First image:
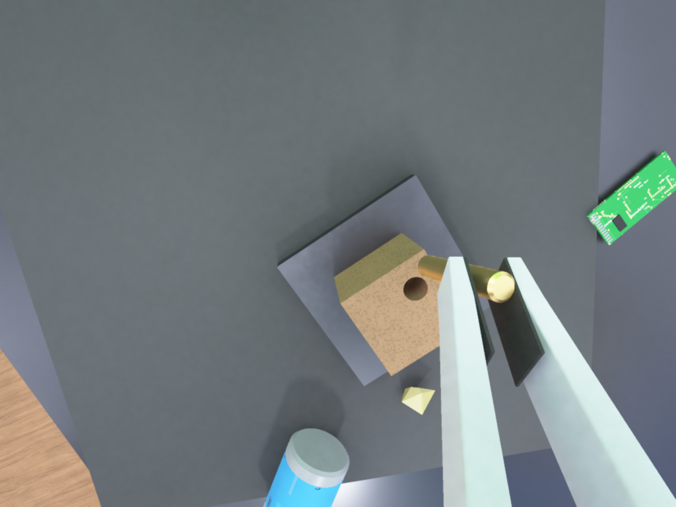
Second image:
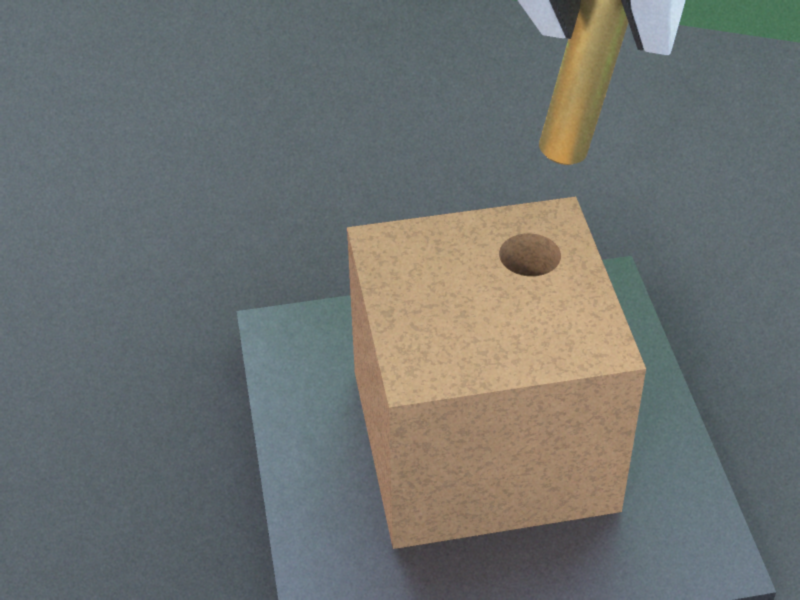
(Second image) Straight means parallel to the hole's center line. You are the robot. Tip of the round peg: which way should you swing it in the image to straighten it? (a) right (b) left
a
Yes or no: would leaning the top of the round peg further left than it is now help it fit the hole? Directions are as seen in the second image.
yes
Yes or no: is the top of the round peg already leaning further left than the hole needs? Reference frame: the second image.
no
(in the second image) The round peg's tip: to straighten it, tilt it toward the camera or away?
Away, by 5°.
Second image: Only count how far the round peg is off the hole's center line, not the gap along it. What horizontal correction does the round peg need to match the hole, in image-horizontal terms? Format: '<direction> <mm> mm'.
left 5 mm
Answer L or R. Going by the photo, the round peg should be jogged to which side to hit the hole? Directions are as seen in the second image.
L
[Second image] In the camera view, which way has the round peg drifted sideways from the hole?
To the right
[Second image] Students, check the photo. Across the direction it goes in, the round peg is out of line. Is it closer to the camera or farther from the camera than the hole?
Farther
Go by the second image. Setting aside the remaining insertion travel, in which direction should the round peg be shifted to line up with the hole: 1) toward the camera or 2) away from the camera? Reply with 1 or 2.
1
